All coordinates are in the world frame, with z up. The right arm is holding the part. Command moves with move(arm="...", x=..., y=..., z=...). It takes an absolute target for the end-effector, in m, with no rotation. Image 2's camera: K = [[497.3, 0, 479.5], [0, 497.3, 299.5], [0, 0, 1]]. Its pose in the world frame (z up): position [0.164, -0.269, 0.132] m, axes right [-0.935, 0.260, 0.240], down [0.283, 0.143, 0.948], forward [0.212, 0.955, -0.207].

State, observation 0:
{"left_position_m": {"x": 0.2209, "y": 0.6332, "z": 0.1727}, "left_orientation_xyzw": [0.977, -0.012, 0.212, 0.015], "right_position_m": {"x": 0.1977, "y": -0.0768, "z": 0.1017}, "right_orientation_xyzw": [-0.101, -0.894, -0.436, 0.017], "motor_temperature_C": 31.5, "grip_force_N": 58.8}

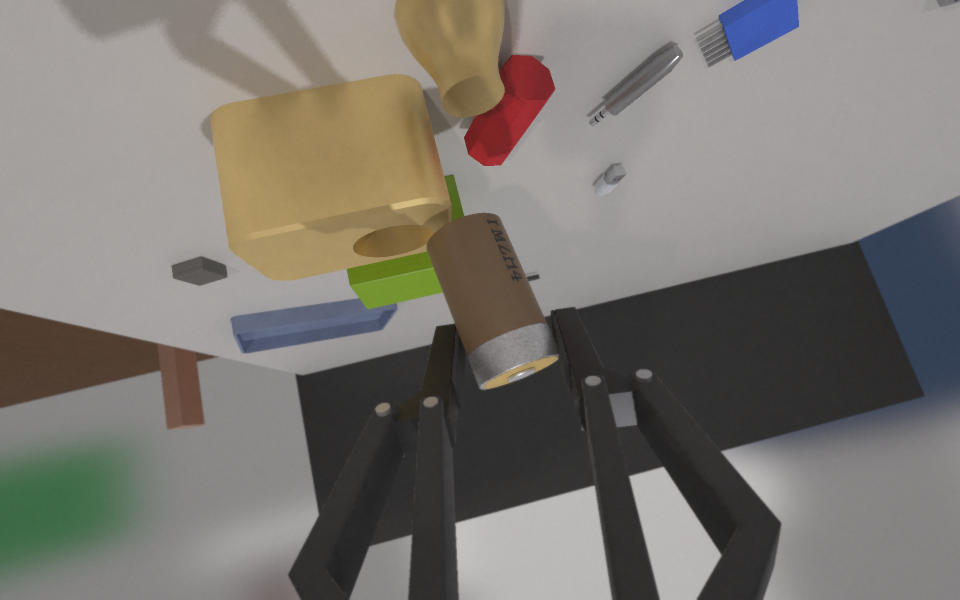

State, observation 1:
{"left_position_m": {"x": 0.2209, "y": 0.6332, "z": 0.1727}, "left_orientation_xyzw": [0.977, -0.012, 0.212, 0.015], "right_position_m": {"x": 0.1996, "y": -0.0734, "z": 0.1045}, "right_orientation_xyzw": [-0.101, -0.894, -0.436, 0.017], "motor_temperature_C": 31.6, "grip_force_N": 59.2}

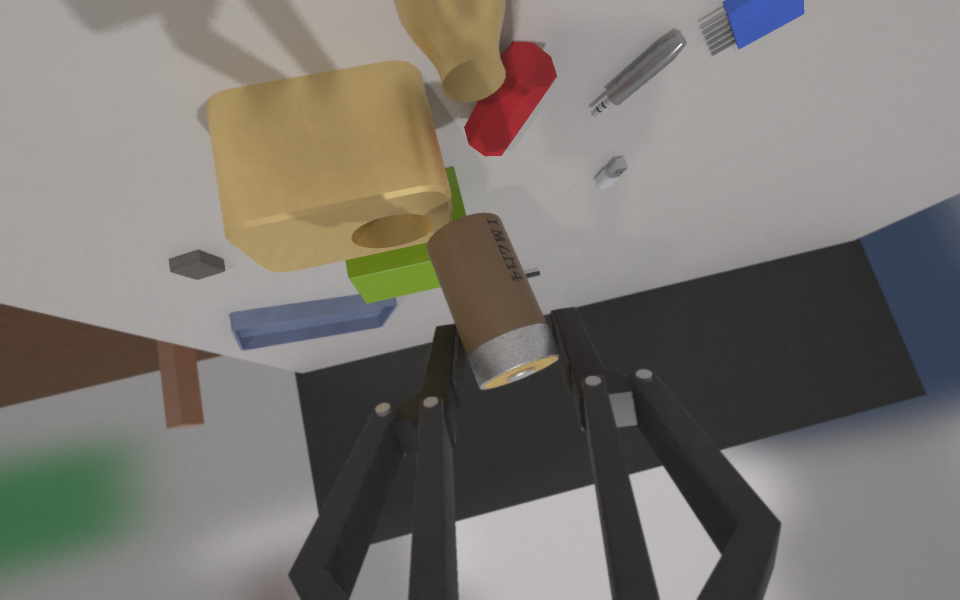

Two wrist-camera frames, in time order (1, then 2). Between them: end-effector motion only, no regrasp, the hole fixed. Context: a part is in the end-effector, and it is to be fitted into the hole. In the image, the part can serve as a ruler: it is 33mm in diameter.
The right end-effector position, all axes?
{"x": 0.1996, "y": -0.0734, "z": 0.1045}
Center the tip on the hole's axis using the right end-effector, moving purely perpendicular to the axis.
move(arm="right", x=0.2271, y=-0.0795, z=0.1045)
